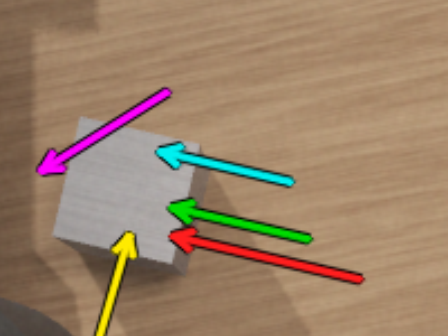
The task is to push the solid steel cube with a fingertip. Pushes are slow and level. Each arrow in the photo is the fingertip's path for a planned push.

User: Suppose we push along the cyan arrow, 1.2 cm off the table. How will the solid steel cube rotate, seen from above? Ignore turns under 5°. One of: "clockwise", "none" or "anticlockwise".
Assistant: anticlockwise
